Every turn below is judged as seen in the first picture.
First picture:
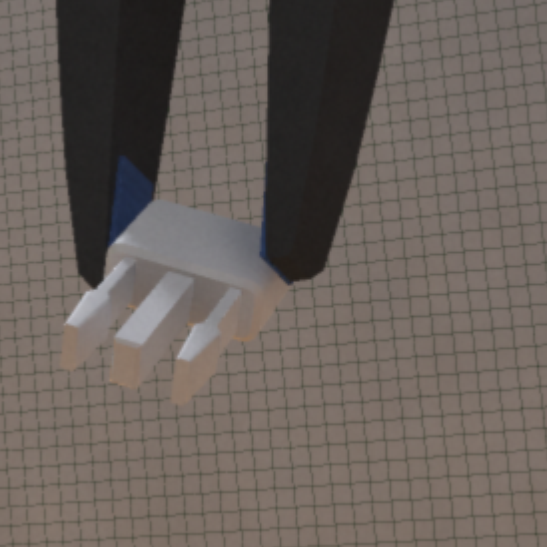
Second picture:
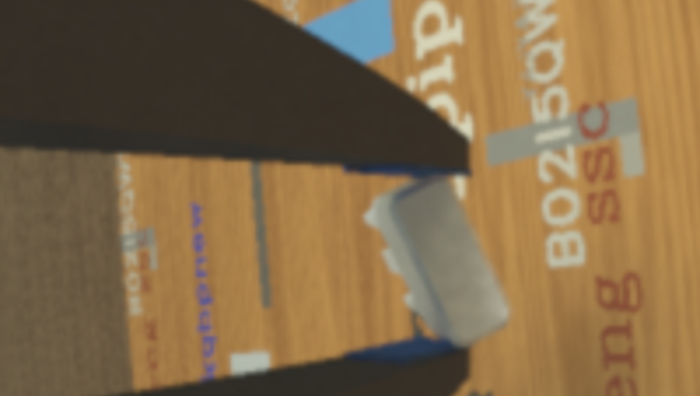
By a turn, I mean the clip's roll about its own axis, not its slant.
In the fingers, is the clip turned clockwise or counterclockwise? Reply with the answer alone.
clockwise
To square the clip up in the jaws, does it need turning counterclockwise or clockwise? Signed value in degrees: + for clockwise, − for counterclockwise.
-26
